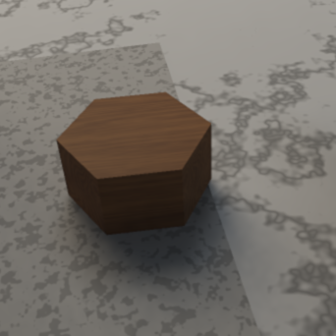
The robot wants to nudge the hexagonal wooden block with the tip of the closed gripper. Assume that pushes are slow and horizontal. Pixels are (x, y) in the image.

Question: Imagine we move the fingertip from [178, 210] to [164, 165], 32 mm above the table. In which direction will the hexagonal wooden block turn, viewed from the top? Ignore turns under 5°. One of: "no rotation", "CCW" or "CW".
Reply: CCW
